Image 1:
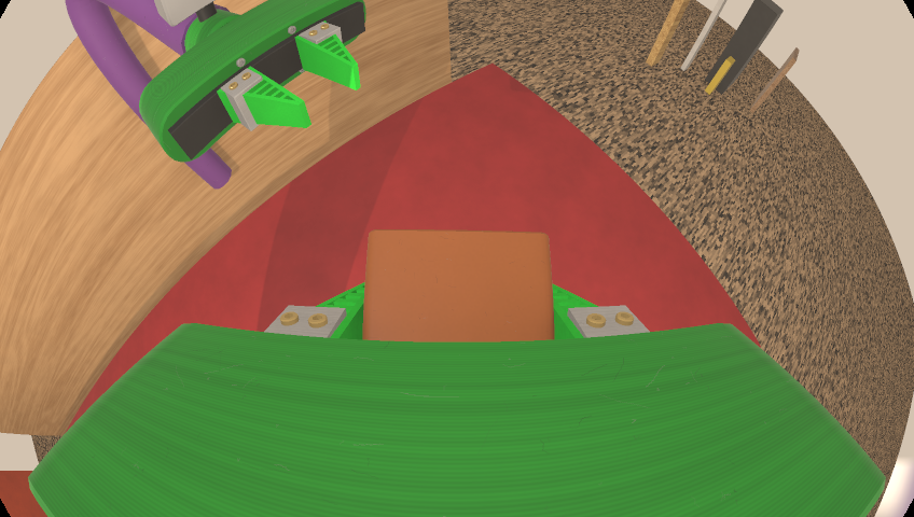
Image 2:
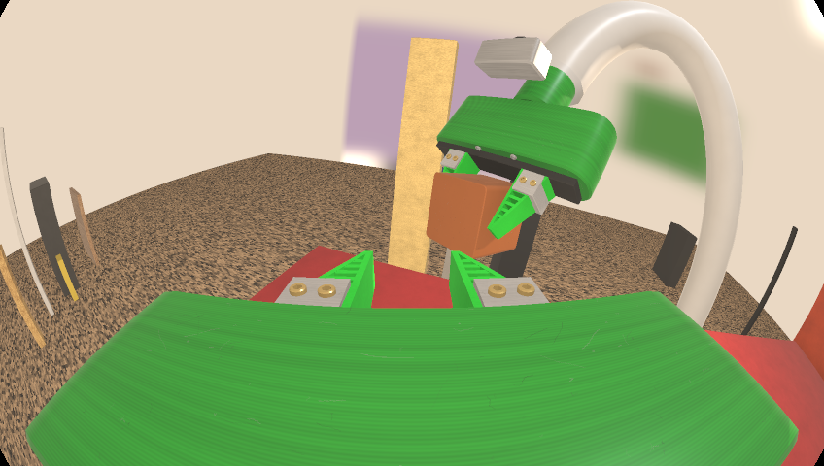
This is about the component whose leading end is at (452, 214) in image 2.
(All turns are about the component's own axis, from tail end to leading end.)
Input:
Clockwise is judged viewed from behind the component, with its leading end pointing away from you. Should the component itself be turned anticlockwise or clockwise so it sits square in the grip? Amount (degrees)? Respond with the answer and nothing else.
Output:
anticlockwise, 2.9 degrees

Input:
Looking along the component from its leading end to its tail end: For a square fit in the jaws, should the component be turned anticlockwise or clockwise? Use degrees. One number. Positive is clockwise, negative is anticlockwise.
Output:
2.9
